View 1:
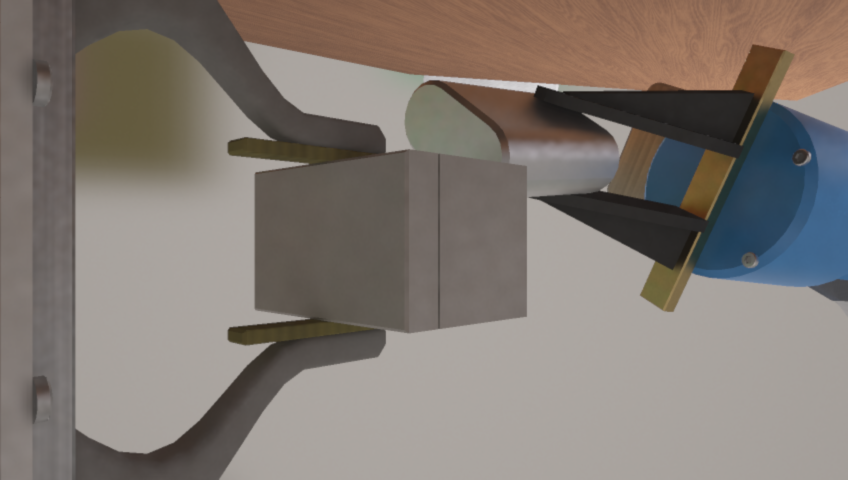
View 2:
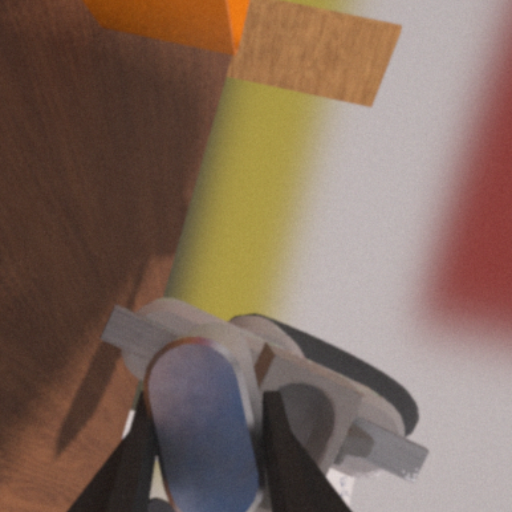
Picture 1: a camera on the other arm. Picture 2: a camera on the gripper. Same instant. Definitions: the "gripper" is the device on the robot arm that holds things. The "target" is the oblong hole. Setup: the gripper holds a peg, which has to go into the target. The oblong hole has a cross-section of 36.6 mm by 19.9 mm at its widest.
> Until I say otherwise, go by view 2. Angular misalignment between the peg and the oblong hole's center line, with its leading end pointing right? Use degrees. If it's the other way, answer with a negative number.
4.7
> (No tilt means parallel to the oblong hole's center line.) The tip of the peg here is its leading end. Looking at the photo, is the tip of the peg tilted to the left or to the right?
To the right.
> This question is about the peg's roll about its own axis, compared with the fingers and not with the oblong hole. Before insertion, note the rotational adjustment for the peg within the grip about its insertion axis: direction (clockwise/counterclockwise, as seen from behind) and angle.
Clockwise, 12.6°
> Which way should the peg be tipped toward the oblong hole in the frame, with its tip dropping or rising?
rising
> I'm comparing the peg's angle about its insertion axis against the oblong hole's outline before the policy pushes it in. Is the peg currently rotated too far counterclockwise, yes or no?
Yes.
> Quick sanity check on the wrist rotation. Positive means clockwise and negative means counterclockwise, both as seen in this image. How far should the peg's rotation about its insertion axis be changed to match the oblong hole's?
37.4°
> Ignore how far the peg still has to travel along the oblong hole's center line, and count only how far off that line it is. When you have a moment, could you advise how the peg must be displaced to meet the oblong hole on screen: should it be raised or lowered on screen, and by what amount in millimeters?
Lowered, 17.7 mm
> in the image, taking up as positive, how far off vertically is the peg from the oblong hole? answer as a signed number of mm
+17.7 mm
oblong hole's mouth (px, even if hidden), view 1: [440, 241]
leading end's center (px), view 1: [449, 138]
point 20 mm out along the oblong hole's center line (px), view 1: [501, 241]
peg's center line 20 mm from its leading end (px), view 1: [504, 140]
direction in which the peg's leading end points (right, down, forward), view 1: [-0.71, 0.09, -0.70]
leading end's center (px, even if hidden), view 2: [221, 391]
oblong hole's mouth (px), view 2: [285, 447]
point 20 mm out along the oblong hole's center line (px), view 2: [294, 470]
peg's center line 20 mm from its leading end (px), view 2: [215, 405]
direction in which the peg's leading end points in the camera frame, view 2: [0.07, -0.02, 1.00]
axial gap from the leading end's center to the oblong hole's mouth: 12.1 mm
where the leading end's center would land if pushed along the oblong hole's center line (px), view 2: [220, 382]
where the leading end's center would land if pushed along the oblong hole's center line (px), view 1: [411, 131]
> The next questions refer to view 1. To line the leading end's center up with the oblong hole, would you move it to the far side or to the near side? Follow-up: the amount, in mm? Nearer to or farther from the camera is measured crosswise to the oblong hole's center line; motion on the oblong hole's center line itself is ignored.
11.4 mm to the near side
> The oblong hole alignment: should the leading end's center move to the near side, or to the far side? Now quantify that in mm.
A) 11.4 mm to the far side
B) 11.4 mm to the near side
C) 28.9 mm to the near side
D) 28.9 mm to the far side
B
